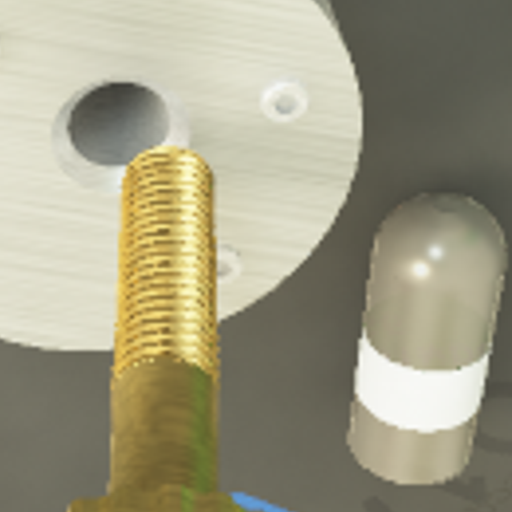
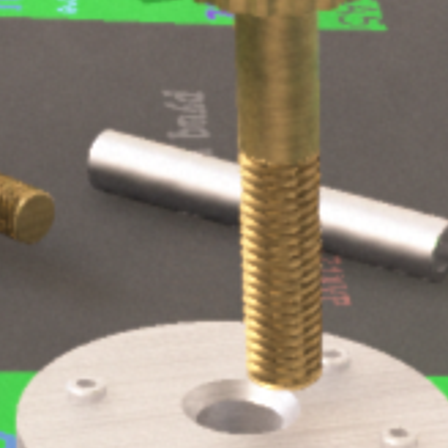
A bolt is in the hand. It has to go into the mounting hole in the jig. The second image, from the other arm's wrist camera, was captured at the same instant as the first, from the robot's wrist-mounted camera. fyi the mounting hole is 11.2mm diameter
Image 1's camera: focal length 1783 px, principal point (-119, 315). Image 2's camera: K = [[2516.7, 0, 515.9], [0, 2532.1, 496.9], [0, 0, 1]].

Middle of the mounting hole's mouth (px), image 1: (120, 135)
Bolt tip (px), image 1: (167, 180)
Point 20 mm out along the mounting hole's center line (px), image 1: (140, 248)
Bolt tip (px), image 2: (284, 372)
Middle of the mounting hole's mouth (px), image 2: (241, 406)
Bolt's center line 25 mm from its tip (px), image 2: (280, 198)
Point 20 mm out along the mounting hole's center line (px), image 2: (248, 262)
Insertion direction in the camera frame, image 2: [-0.10, 0.87, 0.49]
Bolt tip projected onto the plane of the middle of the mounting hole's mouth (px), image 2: (282, 406)
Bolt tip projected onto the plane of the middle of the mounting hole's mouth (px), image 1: (162, 154)

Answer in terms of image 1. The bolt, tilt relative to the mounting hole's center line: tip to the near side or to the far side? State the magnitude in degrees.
Near side, 1°

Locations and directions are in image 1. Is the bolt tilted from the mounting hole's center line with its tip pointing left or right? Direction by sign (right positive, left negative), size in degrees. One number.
7

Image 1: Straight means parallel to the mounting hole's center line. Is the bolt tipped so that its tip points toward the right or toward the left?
Its tip points toward the right.

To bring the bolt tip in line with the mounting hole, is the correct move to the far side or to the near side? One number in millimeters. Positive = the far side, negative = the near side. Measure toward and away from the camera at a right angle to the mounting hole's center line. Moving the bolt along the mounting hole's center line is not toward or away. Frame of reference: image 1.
-3.5
